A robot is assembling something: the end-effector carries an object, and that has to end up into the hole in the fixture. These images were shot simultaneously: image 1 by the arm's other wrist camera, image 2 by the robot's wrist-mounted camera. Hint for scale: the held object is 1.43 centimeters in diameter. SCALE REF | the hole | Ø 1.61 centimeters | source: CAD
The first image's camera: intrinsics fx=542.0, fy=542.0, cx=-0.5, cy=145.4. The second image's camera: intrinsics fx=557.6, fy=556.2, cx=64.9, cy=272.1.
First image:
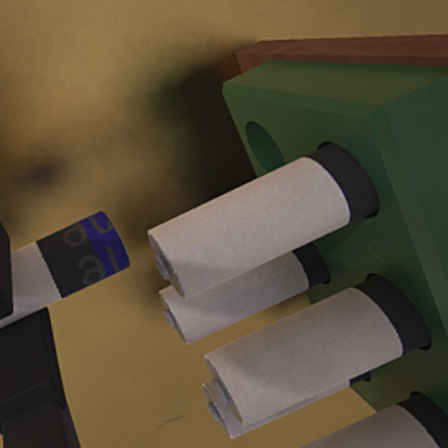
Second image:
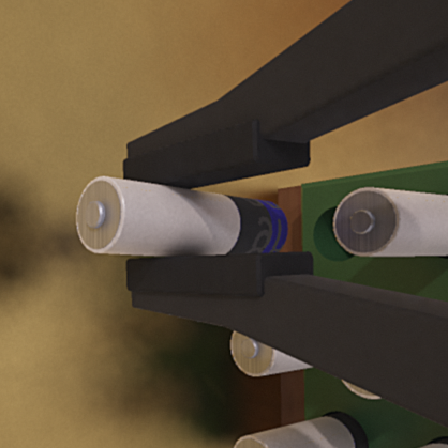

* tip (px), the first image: [116, 238]
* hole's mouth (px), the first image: [265, 150]
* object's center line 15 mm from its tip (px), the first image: [57, 265]
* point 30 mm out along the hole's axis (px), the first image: [152, 204]
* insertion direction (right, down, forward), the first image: [0.90, -0.44, -0.05]
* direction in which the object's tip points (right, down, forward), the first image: [0.91, -0.42, 0.03]
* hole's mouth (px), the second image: [338, 233]
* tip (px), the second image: [261, 230]
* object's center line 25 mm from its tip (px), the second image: [189, 223]
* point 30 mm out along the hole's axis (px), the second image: [269, 232]
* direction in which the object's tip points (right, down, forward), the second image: [0.82, 0.02, 0.58]
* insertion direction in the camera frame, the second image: [0.85, -0.02, 0.52]
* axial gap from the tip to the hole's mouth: 42.1 mm
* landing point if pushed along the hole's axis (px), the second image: [363, 233]
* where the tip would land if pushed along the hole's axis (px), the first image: [282, 158]

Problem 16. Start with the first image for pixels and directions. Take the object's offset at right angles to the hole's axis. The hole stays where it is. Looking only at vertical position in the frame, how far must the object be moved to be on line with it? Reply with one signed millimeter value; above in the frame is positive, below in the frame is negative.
+3.4 mm

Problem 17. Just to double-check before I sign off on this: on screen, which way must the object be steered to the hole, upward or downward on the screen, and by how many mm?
Upward, 3.4 mm

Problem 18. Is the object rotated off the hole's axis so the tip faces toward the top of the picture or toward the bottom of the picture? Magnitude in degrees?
0 degrees

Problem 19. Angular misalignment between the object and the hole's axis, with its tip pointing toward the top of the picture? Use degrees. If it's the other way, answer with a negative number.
0

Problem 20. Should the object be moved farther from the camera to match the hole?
Yes

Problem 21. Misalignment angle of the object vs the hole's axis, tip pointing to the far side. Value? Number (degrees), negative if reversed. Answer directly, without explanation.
5
